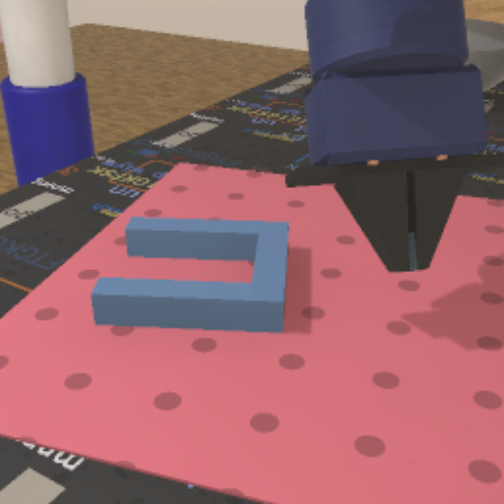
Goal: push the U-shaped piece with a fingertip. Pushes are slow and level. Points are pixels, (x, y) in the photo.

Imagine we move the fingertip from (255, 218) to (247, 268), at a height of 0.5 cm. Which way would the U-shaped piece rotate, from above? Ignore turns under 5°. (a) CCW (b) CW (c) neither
b
